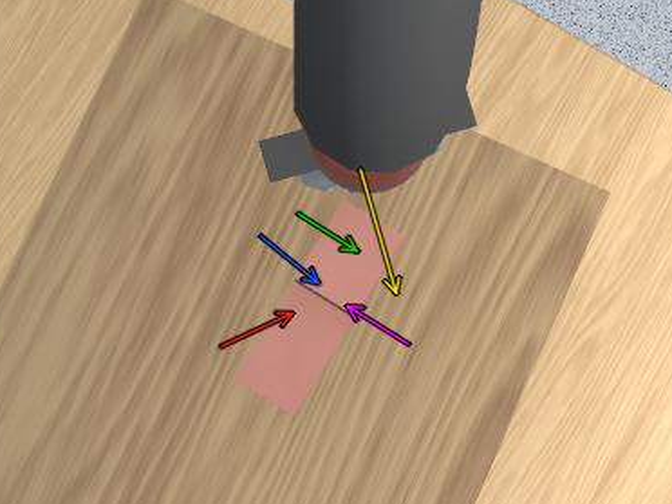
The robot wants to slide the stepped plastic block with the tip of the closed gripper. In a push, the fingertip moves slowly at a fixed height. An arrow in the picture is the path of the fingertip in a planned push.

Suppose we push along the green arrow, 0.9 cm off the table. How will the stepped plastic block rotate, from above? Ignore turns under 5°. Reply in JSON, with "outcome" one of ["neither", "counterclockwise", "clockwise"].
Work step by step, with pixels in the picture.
The push goes from (298, 213) to (356, 250).
In the picture, it goes mostly right.
The center of mass is at (328, 294).
The push's line passes above the center of mass.
Pushing right, above the center of mass, turns it clockwise.
Answer: {"outcome": "clockwise"}
